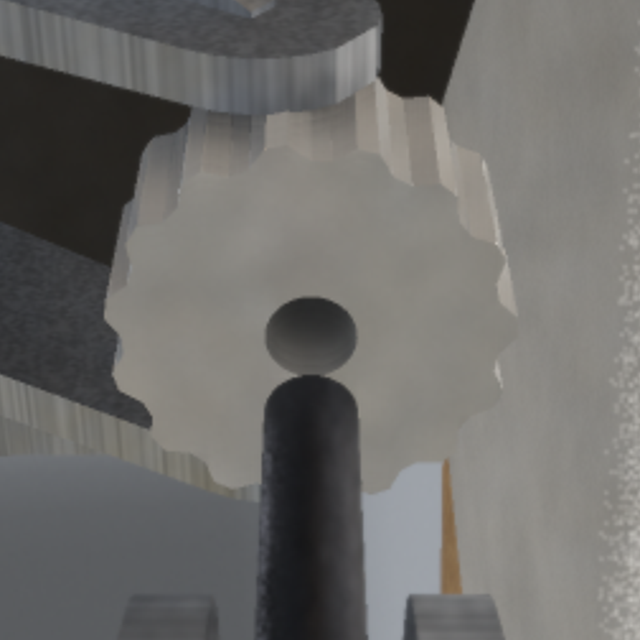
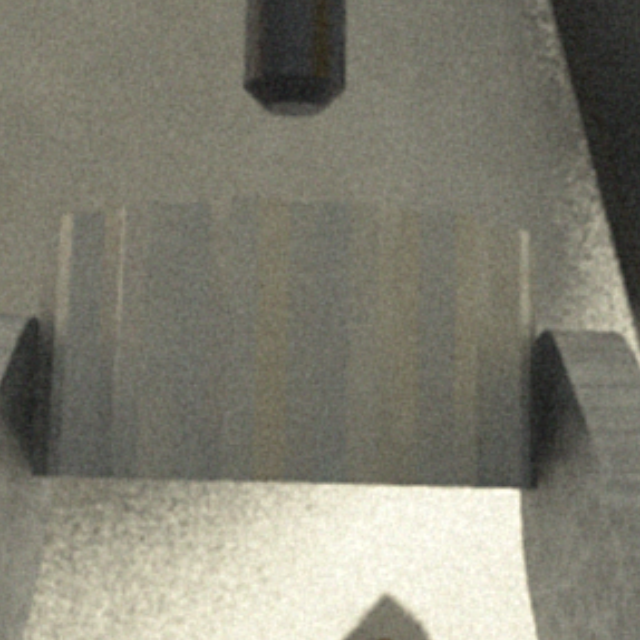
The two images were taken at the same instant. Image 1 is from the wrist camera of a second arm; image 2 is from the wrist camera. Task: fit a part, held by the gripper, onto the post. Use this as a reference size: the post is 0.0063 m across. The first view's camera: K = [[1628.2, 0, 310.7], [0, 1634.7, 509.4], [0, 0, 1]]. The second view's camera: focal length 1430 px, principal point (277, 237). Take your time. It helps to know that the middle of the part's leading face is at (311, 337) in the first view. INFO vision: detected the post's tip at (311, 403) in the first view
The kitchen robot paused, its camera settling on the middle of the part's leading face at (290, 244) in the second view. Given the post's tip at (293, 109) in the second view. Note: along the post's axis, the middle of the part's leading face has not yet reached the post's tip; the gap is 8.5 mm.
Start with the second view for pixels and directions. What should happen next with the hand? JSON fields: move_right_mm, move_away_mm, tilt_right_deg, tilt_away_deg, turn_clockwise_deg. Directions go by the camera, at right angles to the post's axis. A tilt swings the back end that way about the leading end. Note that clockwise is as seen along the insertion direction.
{"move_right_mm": 0.0, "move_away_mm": 0.0, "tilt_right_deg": 0, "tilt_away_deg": 0, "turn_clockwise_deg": 0}
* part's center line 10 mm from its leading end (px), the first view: (311, 268)
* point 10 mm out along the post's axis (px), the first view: (311, 325)
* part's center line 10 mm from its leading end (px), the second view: (285, 410)
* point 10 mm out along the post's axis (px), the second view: (289, 270)
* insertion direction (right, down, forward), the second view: [0.03, -0.99, 0.17]
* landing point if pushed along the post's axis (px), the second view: (293, 109)
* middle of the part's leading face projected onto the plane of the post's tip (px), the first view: (311, 403)
